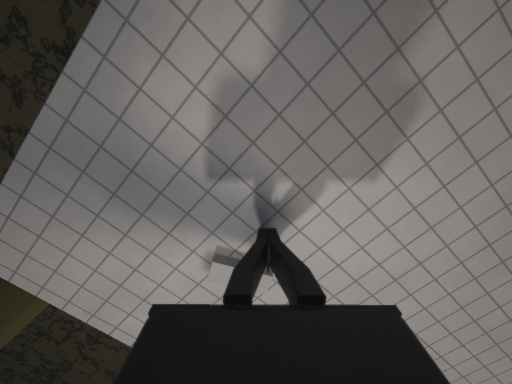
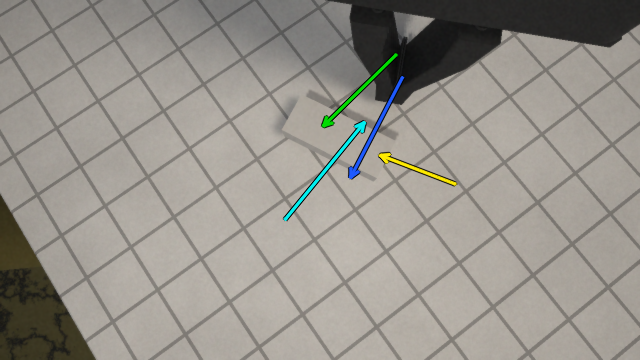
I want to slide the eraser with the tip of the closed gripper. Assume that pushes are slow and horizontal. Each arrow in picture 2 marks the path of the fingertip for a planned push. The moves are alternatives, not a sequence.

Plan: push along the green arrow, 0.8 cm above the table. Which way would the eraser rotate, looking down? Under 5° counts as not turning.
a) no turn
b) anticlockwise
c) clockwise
b

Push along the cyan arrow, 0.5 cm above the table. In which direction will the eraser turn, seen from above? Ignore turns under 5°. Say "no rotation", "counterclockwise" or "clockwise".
counterclockwise
